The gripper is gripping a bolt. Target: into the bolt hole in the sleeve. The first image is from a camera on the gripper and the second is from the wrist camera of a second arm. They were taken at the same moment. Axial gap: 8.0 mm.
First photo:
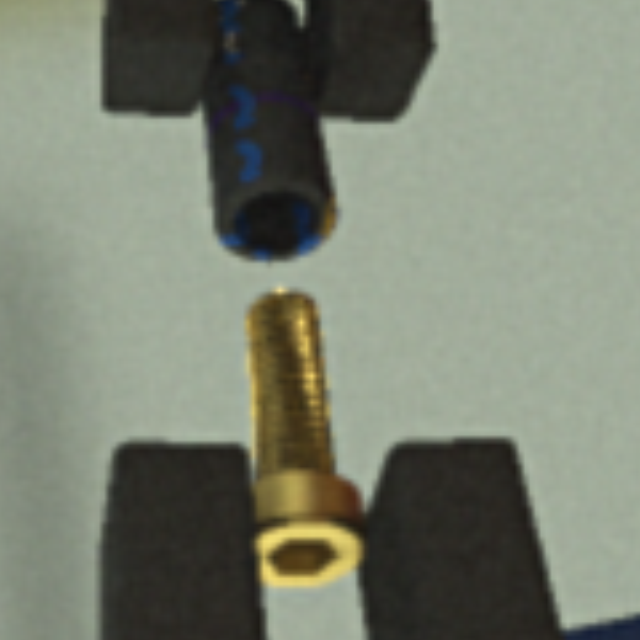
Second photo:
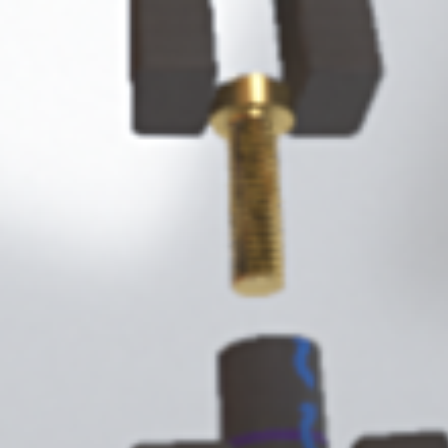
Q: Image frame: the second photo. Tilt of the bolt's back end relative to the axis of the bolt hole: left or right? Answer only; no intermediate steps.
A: Right
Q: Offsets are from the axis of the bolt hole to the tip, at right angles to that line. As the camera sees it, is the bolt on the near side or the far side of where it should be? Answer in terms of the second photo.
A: the far side
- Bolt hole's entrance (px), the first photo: (276, 222)
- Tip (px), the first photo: (282, 312)
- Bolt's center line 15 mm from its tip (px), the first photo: (294, 454)
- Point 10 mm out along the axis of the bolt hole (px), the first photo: (288, 307)
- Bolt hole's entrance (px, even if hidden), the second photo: (267, 350)
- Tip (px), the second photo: (258, 287)
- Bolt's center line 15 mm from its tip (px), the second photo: (253, 163)
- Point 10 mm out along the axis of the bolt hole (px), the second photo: (261, 260)
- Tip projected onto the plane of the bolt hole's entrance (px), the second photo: (263, 359)
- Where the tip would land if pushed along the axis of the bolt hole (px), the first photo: (273, 244)
